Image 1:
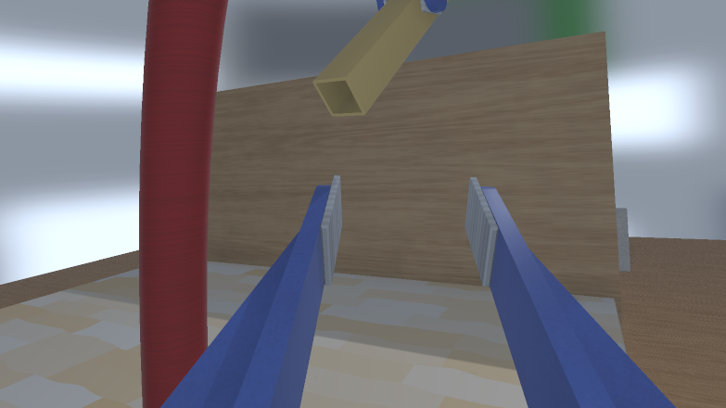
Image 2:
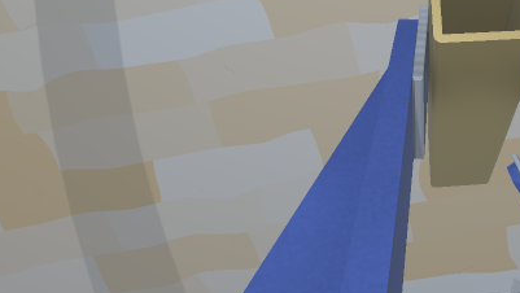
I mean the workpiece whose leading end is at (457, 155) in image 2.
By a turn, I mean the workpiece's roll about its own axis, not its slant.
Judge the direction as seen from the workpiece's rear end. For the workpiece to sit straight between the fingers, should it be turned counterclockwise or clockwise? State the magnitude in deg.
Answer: Clockwise, 4.7°
